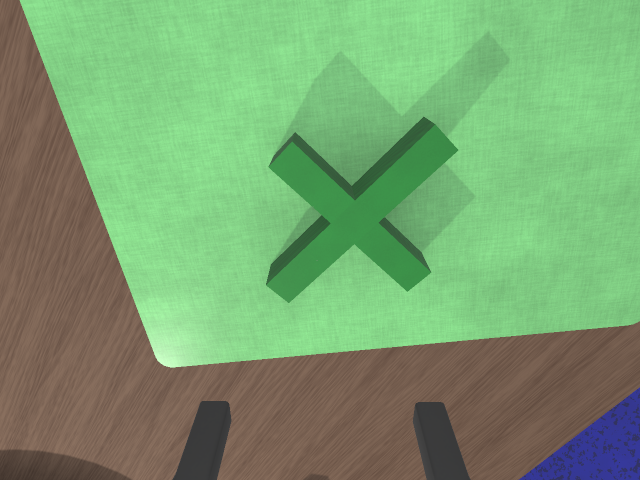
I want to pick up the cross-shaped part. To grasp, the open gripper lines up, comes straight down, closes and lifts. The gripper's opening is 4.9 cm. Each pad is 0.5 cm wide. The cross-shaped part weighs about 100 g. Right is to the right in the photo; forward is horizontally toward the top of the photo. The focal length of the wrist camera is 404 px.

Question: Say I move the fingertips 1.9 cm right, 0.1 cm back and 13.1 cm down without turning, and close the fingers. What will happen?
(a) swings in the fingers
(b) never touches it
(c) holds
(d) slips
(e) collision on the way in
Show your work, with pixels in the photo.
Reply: Open fingertips: [311, 224] and [399, 224]
Their height above the table: 3.0 cm
Way in: clear.
Between the pads: nothing. They close 0.3 cm short of it.
Answer: b

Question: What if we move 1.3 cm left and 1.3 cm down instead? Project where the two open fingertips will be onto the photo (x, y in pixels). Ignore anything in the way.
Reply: [197, 374] and [362, 375]
